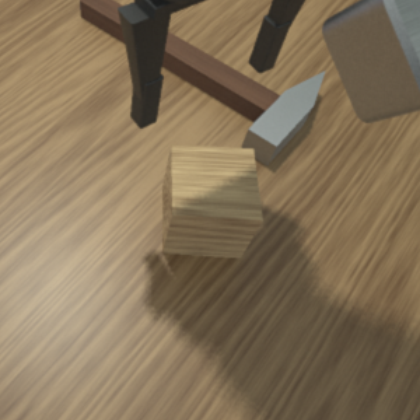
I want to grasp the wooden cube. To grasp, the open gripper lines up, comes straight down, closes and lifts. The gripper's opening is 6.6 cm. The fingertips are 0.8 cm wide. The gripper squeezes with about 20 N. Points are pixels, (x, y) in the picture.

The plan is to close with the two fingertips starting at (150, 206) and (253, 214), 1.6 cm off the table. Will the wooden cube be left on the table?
No.
